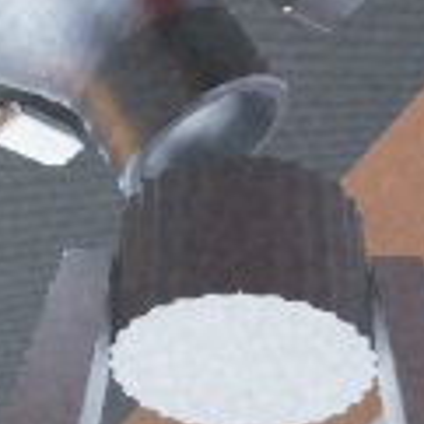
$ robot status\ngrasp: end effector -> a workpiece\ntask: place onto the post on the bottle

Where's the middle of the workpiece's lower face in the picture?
(241, 229)
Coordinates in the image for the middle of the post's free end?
(210, 144)
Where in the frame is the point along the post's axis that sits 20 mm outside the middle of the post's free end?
(269, 233)
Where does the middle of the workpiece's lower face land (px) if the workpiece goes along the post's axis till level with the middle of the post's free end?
(185, 143)
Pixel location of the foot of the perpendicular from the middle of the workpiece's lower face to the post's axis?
(266, 228)
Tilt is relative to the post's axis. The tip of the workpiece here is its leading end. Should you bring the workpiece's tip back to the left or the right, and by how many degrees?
The left, 27°
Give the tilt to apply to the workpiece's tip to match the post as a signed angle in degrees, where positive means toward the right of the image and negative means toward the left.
-27°
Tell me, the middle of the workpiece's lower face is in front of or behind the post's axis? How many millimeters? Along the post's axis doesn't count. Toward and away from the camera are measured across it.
in front, 6.4 mm
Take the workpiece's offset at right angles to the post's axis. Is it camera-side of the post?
Yes.
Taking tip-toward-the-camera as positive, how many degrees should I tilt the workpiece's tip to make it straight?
20 degrees
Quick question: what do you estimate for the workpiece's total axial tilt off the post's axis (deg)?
33 degrees
